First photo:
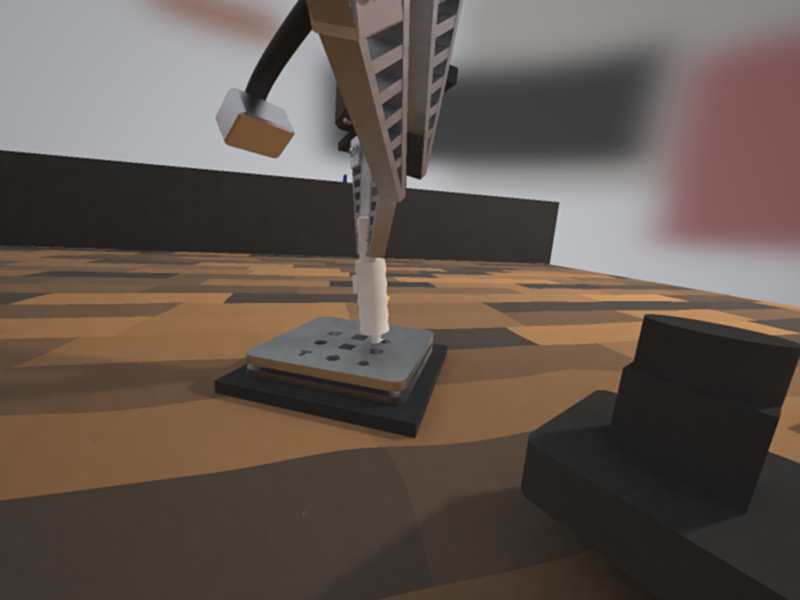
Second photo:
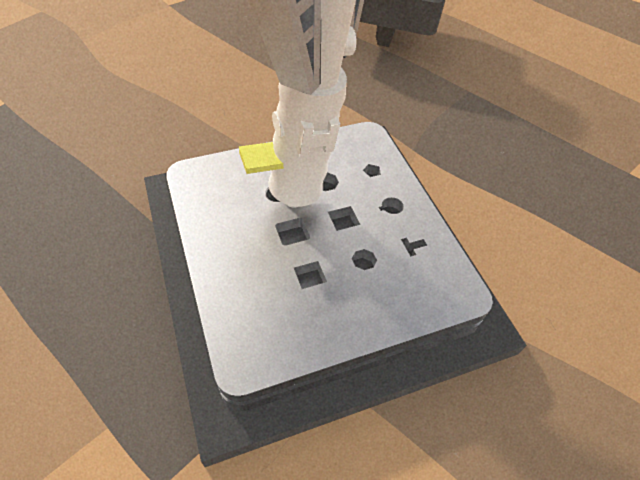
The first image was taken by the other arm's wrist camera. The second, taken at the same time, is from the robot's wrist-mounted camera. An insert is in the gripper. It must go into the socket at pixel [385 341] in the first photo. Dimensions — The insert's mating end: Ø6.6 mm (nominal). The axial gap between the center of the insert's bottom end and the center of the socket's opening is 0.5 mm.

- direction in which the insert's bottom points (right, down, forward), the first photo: [0.03, 0.96, 0.29]
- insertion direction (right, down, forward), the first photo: [-0.06, 0.97, 0.22]
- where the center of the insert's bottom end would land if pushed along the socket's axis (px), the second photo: [293, 201]
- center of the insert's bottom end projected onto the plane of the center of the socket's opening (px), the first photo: [375, 342]
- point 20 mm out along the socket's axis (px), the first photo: [386, 310]
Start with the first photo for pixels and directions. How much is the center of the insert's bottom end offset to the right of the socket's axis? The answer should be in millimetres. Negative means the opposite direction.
-6.3
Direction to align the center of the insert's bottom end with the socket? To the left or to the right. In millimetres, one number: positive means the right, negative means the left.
6.3
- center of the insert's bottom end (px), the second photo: [293, 200]
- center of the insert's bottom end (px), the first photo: [375, 341]
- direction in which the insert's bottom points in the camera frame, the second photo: [-0.15, 0.56, 0.81]
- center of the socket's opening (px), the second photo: [276, 193]
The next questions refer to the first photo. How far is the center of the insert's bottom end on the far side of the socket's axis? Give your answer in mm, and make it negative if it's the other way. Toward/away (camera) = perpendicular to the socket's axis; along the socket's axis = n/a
-2.3
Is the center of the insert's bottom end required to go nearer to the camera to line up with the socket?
no
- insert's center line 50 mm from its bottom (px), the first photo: [370, 261]
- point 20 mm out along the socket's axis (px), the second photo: [274, 150]
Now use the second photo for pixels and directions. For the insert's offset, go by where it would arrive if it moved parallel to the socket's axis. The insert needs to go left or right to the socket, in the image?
Left
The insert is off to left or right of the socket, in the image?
Right
